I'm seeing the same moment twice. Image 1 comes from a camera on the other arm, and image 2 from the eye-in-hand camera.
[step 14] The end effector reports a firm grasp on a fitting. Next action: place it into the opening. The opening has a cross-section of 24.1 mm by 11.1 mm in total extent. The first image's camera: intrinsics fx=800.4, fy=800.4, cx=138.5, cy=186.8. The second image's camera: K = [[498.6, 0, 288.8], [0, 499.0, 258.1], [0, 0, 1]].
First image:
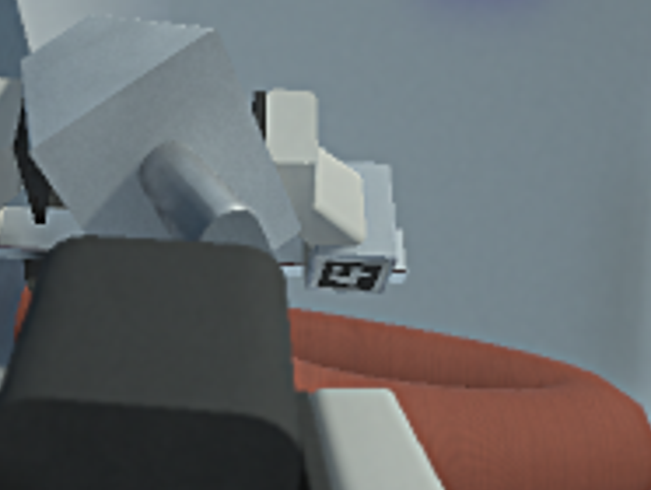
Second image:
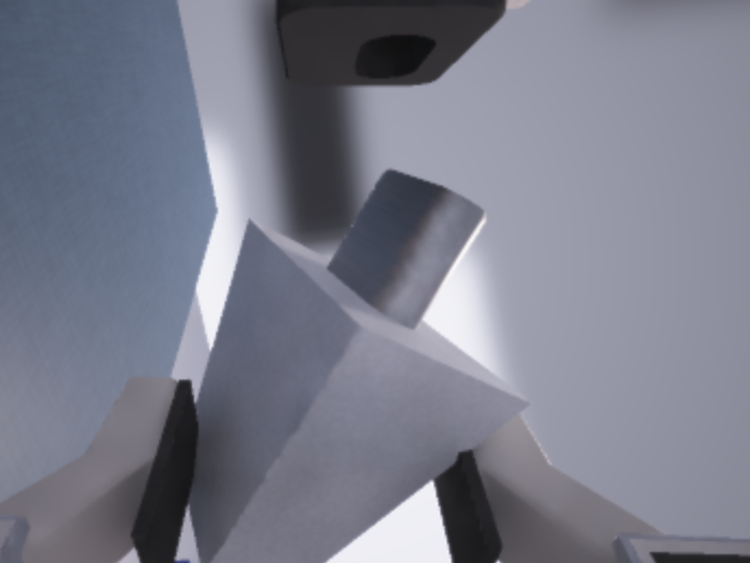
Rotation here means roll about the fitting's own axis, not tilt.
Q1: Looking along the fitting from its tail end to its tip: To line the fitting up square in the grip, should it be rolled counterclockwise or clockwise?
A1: Counterclockwise
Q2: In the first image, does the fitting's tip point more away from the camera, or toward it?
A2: Toward
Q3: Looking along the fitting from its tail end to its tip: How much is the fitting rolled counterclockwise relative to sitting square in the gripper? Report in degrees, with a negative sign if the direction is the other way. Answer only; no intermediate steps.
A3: -26
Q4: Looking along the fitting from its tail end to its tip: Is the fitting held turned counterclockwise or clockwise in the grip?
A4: Clockwise
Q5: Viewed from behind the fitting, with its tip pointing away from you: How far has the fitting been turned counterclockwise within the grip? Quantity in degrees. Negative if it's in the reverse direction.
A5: -26
